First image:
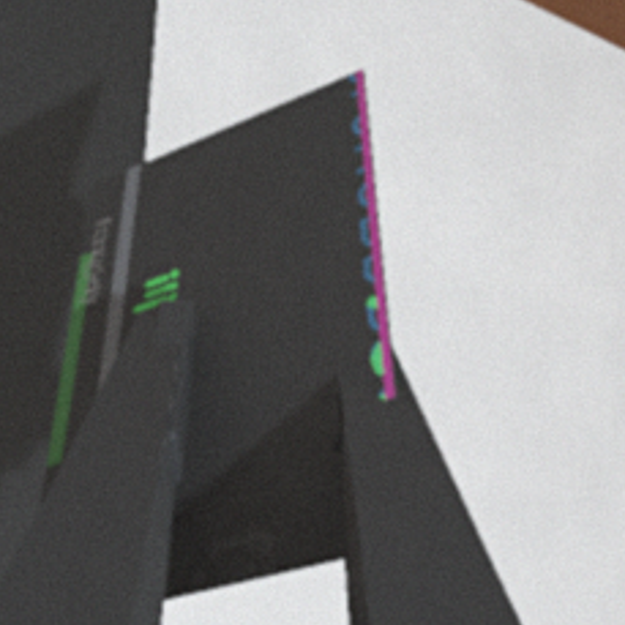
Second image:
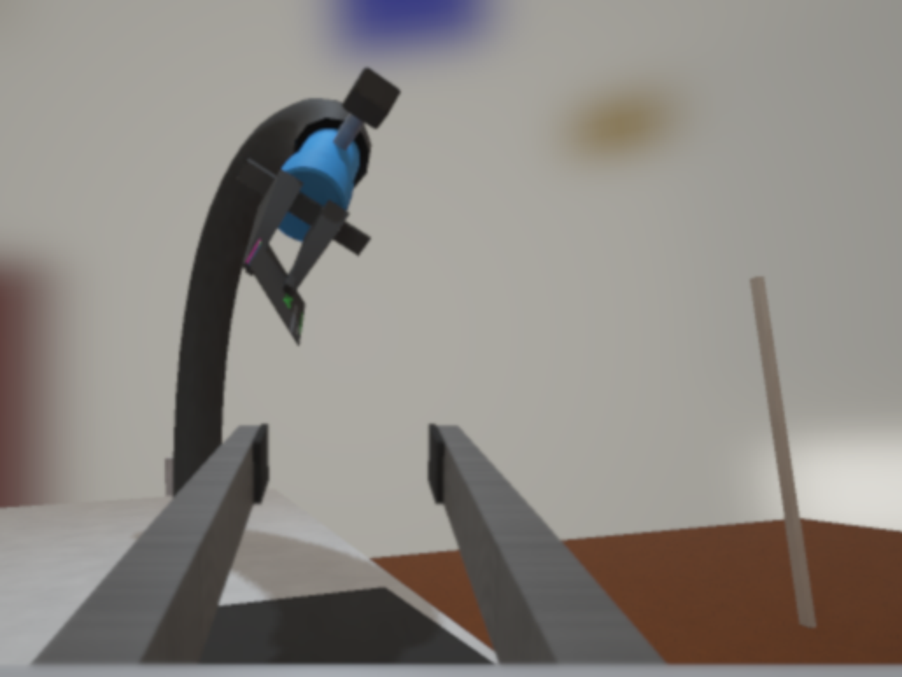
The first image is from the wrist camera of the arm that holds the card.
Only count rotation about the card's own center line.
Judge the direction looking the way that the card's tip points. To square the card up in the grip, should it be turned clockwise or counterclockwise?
clockwise

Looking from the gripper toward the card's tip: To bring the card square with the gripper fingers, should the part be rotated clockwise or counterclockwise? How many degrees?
28° clockwise

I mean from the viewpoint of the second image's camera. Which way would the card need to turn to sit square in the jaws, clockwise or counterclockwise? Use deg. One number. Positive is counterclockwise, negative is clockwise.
28

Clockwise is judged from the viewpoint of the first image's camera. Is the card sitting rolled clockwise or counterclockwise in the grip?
counterclockwise
